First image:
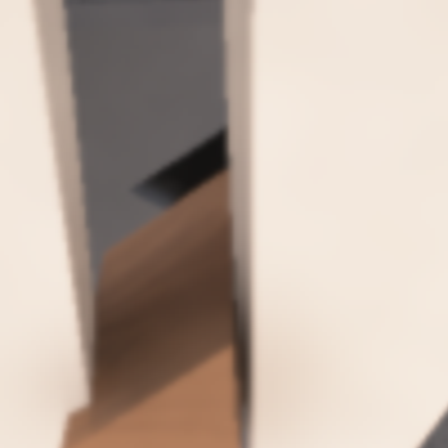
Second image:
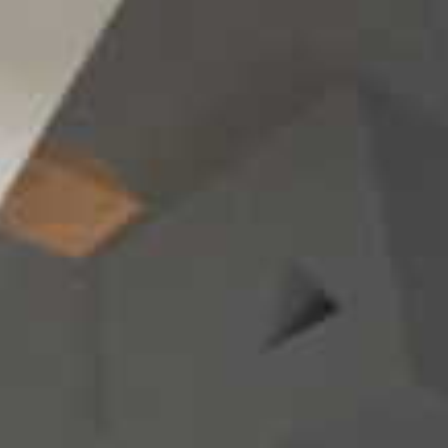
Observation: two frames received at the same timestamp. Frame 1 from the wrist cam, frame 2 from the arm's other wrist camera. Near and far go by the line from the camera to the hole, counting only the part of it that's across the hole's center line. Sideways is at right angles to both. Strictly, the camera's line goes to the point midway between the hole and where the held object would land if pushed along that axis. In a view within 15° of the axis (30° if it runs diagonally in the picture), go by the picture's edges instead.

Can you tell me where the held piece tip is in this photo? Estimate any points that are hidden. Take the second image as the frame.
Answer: (108, 209)

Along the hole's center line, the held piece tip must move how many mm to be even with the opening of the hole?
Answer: 21.4 mm

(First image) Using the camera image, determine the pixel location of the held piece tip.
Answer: (192, 246)

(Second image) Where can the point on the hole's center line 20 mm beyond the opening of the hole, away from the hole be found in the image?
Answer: (119, 227)

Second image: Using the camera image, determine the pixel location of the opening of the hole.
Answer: (297, 307)

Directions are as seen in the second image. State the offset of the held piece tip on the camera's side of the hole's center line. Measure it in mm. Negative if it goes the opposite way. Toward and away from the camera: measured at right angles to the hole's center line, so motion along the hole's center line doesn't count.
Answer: -0.3

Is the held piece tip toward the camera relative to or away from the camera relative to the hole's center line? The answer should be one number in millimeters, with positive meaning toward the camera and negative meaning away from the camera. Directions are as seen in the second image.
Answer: -0.3

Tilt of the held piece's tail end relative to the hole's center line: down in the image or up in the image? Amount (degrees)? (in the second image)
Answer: Down, 1.3 degrees

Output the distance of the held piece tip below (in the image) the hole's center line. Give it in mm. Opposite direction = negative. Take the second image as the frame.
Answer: -0.9

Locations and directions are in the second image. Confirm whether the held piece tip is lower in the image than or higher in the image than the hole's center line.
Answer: Higher

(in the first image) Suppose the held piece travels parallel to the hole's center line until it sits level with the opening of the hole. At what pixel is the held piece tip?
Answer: (196, 181)

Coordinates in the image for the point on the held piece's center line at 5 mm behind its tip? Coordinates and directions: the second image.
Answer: (57, 187)

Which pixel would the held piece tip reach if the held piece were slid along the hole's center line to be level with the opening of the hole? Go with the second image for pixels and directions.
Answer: (299, 297)

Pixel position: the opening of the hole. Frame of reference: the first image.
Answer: (210, 187)

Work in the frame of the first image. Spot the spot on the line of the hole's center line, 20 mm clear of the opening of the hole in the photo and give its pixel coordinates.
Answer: (208, 248)

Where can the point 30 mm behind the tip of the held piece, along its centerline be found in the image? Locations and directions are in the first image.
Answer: (180, 413)
